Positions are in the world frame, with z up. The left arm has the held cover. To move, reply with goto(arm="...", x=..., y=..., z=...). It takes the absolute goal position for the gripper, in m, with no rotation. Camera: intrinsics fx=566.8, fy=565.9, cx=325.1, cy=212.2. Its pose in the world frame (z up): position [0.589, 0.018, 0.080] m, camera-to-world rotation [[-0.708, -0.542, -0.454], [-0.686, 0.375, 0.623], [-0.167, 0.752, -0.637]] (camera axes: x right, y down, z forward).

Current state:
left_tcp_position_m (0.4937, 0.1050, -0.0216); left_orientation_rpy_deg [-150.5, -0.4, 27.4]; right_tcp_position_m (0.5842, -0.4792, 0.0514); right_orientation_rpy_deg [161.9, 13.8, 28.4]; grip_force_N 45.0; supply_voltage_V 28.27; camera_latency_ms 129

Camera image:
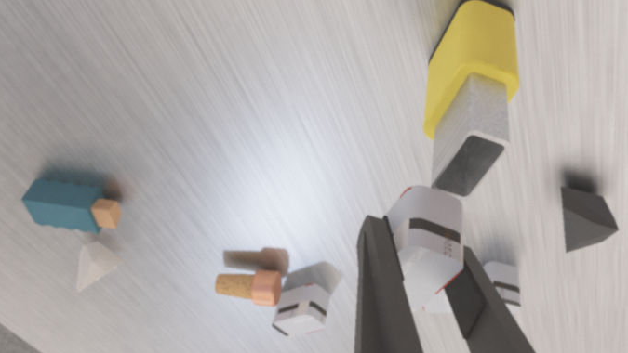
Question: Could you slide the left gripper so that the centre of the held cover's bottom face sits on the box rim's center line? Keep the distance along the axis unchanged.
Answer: goto(arm="left", x=0.4975, y=0.0838, z=-0.0216)
